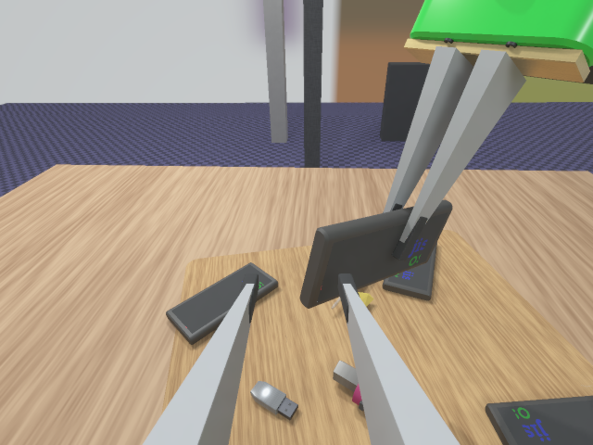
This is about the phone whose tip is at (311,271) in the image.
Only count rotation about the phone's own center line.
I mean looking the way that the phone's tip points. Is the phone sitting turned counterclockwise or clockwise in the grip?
counterclockwise
